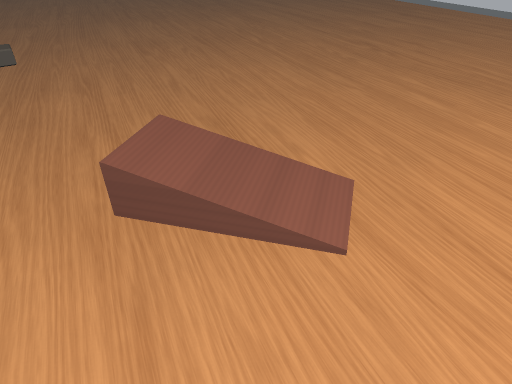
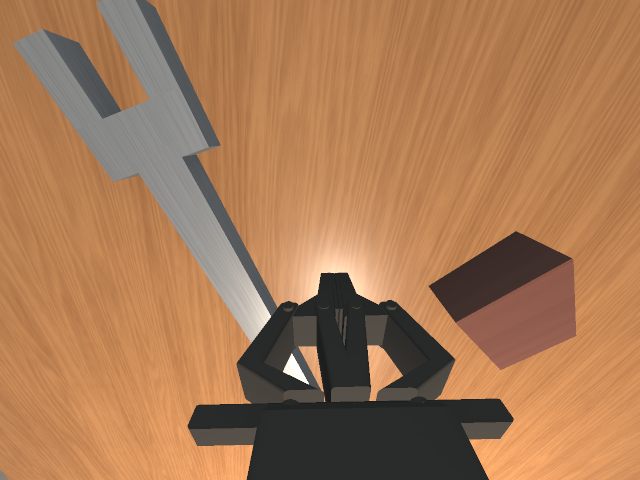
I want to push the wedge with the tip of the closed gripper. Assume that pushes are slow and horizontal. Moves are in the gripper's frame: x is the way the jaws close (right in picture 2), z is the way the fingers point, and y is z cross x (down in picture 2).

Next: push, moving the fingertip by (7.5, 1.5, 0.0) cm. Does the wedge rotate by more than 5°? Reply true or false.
false
